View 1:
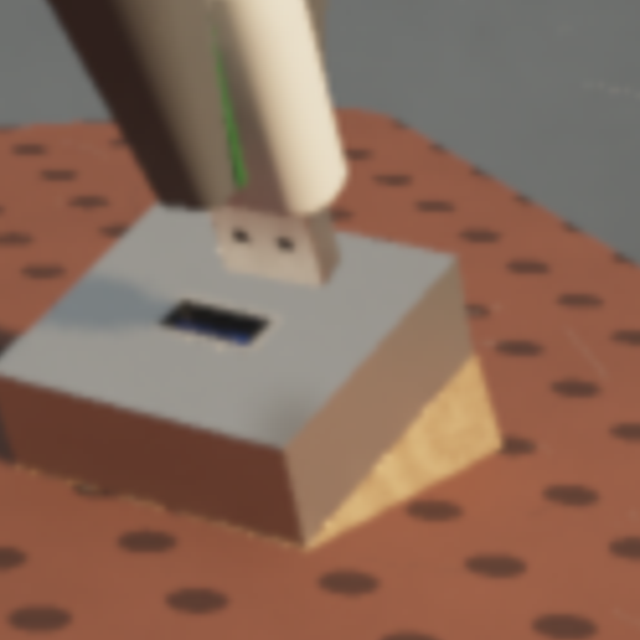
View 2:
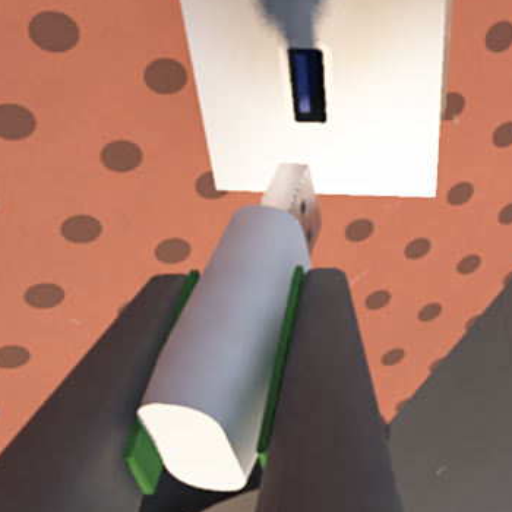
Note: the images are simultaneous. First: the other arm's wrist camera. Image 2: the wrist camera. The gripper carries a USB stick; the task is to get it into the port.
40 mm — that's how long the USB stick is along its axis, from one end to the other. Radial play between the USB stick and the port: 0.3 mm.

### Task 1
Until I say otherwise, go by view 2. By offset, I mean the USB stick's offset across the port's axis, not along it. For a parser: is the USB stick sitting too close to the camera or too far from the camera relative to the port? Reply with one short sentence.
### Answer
It is too far from the camera.

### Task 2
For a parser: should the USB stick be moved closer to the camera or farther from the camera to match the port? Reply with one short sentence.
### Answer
It should be moved closer to the camera.

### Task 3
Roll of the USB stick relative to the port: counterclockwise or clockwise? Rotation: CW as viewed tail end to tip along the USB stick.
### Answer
counterclockwise

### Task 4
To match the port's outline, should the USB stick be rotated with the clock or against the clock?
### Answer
with

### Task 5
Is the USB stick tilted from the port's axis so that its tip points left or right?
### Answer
right

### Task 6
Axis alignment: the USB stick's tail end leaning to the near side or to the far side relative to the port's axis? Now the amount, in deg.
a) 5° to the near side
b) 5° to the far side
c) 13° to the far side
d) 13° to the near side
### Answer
b

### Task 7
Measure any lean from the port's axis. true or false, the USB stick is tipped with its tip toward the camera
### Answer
true
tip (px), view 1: [283, 265]
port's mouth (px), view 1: [215, 322]
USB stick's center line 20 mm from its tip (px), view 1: [242, 119]
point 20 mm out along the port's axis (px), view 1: [178, 168]
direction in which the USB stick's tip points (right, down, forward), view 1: [0.25, 0.58, 0.78]
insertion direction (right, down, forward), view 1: [0.21, 0.69, 0.69]
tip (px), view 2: [302, 193]
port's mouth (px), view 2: [308, 87]
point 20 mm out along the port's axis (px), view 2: [286, 169]
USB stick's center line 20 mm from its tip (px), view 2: [257, 300]
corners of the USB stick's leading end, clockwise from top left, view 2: [279, 160], [310, 162], [323, 224], [294, 222]
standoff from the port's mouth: 10.4 mm
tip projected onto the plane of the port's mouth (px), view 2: [311, 151]
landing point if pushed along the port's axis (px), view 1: [300, 344]
